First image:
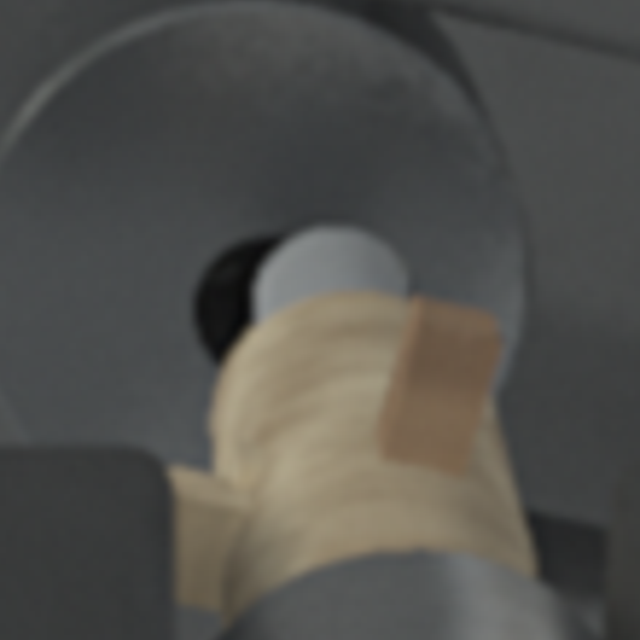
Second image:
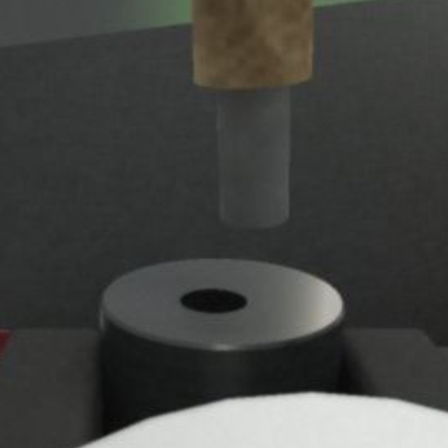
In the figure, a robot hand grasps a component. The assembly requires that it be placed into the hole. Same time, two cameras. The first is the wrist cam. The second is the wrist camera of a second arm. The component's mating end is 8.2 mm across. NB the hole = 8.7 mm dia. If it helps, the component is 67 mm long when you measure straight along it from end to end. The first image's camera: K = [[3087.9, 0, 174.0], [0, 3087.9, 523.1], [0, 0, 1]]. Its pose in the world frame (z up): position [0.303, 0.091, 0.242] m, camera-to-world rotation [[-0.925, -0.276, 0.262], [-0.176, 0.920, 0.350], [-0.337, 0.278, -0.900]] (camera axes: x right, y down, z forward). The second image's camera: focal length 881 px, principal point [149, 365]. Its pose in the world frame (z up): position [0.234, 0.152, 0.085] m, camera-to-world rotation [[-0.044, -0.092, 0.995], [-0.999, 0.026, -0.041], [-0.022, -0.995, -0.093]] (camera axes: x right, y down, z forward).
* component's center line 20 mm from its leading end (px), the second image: [252, 43]
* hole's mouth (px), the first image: [269, 310]
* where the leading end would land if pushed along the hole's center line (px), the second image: [249, 306]
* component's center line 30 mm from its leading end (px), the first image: [370, 543]
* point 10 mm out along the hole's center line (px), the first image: [275, 365]
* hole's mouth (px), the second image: [213, 300]
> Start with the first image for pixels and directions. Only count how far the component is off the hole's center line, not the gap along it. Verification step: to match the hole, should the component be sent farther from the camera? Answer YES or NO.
YES
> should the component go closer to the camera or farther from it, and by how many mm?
farther from the camera, 3.4 mm
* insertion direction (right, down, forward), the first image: [0.00, -0.35, 0.94]
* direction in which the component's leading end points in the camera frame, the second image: [0.06, 0.89, 0.44]
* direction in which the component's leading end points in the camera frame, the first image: [-0.01, -0.41, 0.91]
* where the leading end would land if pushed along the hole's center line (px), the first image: [323, 242]
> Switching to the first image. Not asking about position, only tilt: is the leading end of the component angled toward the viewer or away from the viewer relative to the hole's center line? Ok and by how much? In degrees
toward, 4 degrees
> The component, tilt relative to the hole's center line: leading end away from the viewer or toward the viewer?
toward
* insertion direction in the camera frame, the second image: [0.00, 0.90, 0.43]
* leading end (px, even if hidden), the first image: [333, 300]
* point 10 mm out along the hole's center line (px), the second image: [216, 224]
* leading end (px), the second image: [254, 218]
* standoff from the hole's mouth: 11.3 mm
